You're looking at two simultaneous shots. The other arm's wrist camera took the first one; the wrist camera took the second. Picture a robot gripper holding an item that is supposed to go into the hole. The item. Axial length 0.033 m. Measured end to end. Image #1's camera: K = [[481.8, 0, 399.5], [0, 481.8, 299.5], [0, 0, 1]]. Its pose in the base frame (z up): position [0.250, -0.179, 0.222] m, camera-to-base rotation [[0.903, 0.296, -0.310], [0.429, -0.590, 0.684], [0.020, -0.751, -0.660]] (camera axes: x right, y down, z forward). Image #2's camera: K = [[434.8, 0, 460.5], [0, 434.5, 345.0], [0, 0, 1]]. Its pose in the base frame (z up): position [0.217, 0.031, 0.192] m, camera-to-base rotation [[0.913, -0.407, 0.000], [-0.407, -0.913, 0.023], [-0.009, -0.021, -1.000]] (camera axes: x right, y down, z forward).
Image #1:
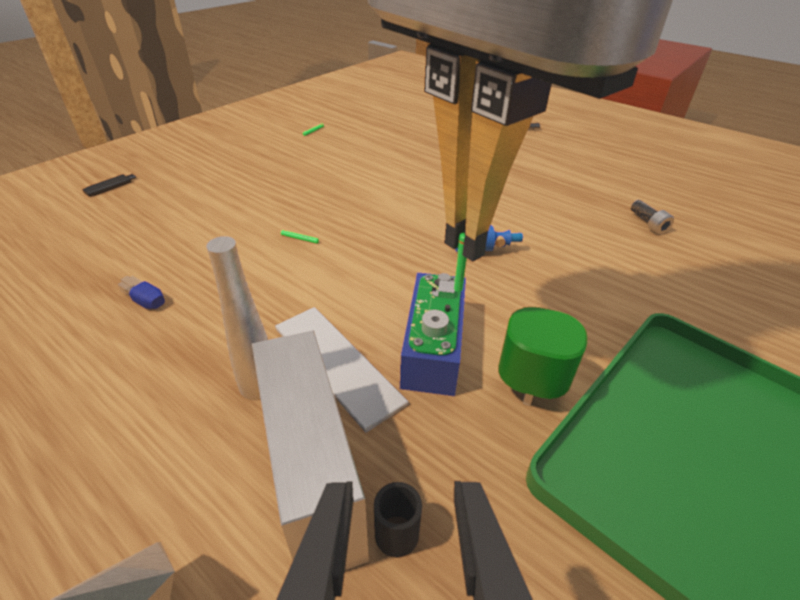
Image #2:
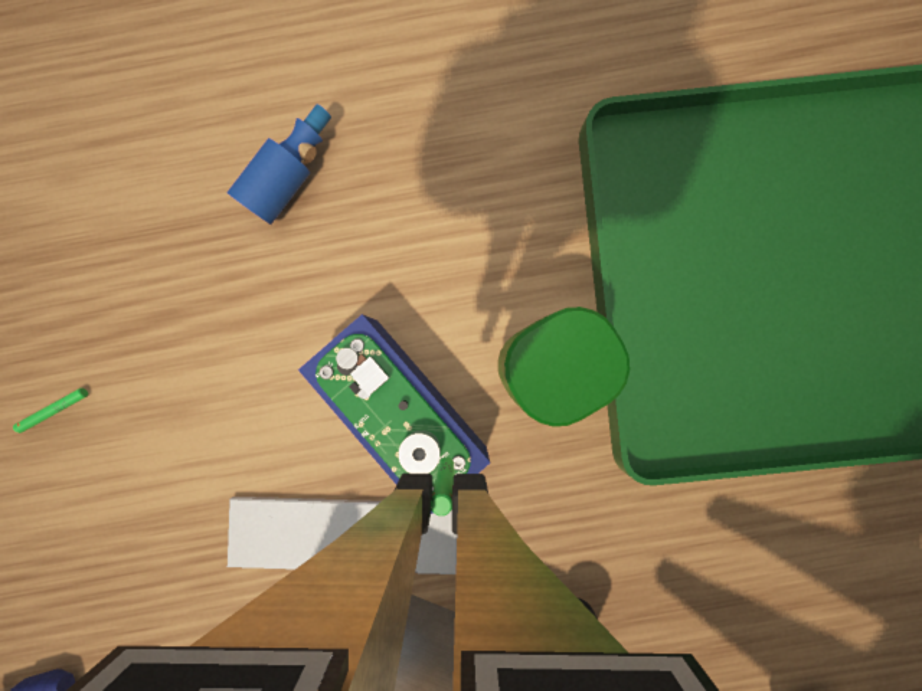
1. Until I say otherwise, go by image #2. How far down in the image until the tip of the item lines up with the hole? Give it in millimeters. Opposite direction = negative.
3.2
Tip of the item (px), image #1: [458, 289]
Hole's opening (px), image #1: [435, 318]
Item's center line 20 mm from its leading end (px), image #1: [462, 257]
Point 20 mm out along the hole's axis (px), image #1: [438, 291]
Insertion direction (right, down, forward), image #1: [-0.02, 0.75, 0.66]
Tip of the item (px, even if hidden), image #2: [446, 464]
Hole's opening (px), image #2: [419, 454]
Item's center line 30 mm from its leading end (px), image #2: [441, 500]
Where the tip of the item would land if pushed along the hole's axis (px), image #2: [449, 445]
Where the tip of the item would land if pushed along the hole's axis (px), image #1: [453, 326]
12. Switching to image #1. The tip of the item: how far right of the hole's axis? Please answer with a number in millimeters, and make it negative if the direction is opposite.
10.2
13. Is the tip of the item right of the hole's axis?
Yes
